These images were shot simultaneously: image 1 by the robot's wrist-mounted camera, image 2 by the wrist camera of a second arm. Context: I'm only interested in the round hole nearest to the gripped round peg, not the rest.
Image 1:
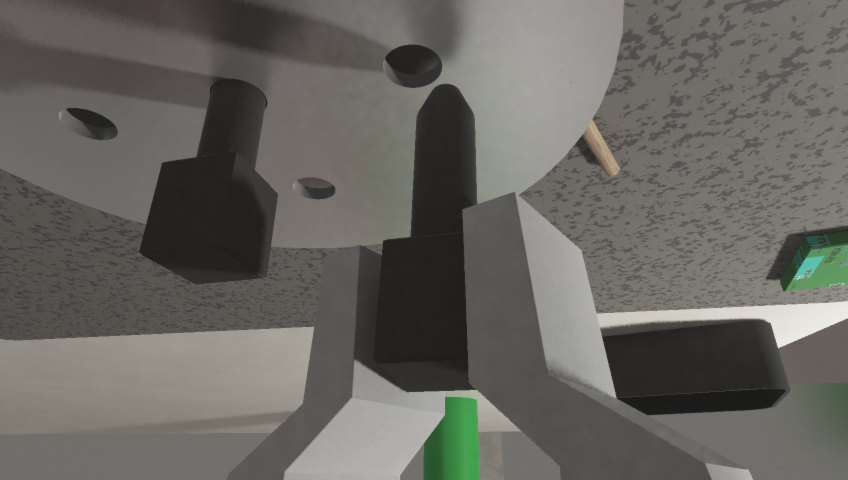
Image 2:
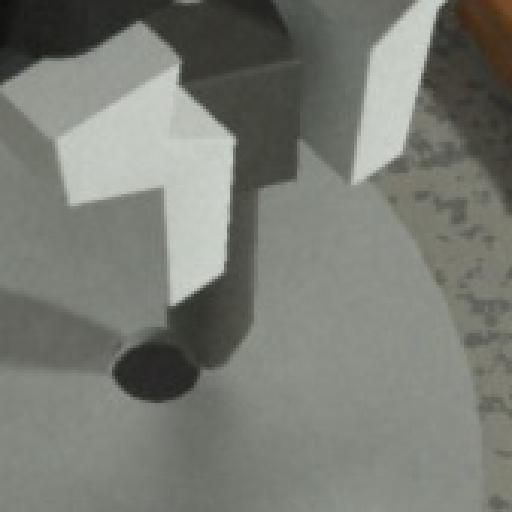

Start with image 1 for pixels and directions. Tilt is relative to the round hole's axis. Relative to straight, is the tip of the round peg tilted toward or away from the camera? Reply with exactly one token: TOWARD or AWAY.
AWAY
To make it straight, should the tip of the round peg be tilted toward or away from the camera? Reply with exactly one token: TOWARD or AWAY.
TOWARD
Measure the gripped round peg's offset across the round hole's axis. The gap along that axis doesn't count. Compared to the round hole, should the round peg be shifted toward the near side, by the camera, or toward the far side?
Toward the near side, 2.0 mm.
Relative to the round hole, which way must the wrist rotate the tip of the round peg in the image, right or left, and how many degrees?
Left, 2 degrees
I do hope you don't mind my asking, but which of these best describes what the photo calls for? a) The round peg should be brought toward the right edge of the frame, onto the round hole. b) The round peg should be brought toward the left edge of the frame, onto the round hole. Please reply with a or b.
b
